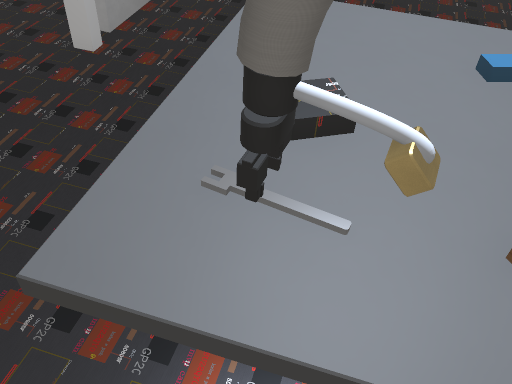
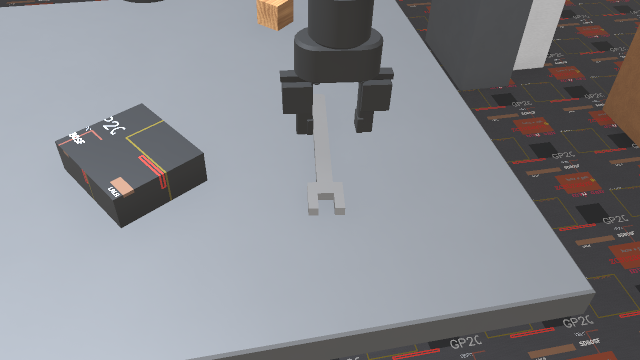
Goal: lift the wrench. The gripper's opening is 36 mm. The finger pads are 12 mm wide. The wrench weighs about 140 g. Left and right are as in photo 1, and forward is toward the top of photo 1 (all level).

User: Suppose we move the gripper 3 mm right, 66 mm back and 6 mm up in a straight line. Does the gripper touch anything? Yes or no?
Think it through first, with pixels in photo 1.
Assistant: Path of the gripper's tip: (263, 180) to (268, 227)
Height above the table: 34 mm to 39 mm
Nothing is in the way.
Answer: No
